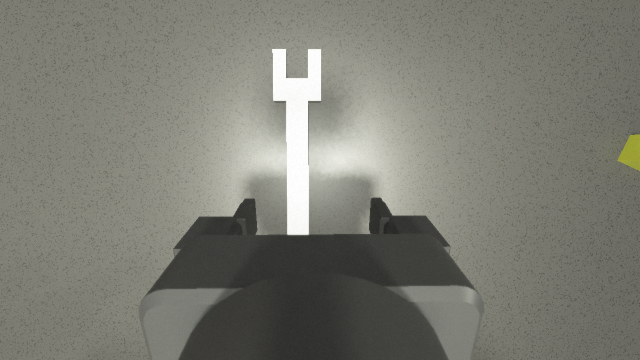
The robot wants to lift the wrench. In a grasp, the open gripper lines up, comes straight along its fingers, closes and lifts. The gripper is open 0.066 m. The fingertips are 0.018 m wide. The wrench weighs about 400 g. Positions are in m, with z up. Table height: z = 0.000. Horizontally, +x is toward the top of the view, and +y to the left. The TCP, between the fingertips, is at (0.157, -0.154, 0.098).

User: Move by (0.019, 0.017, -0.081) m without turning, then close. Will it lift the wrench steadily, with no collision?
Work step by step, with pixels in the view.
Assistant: Open fingertips: (254, 173) and (332, 173)
Their height above the table: 0.017 m
Way in: clear.
Between the pads: nothing. They close 0.004 m short of it.
Answer: No.

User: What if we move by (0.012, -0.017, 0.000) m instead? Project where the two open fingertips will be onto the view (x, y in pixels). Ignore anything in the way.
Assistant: (285, 193) and (398, 193)

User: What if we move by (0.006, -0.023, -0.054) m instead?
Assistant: (300, 192) and (386, 192)

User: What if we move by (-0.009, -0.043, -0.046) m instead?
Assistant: (327, 214) and (415, 214)

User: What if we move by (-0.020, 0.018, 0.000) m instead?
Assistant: (225, 248) and (338, 247)

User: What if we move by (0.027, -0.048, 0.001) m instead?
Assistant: (338, 168) and (452, 167)

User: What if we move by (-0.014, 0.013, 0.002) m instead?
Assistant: (233, 238) and (347, 237)

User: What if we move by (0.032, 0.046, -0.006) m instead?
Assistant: (179, 158) and (291, 158)
